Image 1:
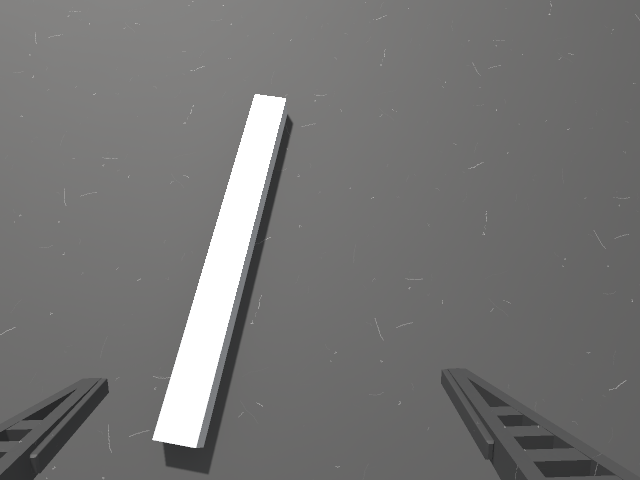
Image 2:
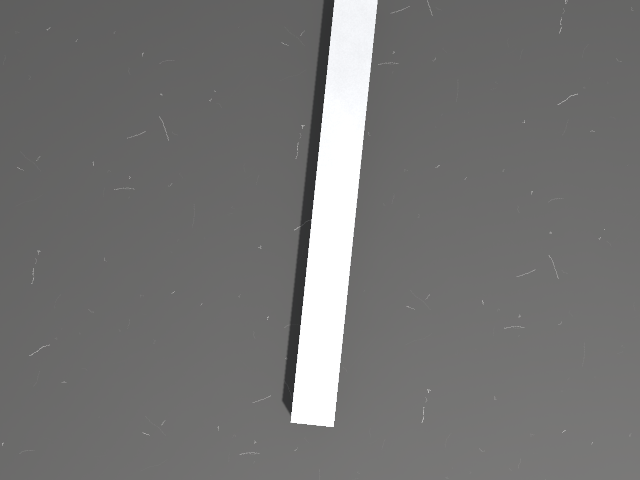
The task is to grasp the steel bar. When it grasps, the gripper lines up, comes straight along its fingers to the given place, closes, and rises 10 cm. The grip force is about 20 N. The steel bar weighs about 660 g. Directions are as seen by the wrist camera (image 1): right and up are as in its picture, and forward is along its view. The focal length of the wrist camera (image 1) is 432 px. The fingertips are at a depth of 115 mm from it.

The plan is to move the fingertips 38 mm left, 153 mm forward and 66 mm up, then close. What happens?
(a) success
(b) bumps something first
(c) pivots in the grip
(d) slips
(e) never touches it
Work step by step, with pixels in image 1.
Open fingertips: (167, 194) and (310, 192)
Their height above the table: 24 mm
Way in: clear.
Between the pads: nothing. They close 8 mm short of it.
Answer: e

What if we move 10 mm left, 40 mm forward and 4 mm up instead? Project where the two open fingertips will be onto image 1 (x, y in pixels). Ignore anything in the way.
(135, 336) and (380, 330)

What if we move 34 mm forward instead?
(157, 351) and (413, 345)

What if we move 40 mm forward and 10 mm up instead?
(163, 317) and (409, 311)

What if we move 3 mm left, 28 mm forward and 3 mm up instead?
(140, 346) and (406, 339)
